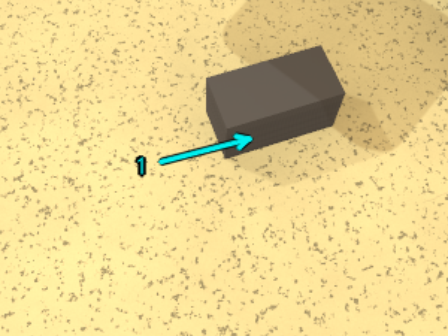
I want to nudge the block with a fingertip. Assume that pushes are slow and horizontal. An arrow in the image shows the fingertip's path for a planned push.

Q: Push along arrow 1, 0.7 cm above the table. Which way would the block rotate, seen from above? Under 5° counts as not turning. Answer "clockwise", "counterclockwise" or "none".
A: counterclockwise
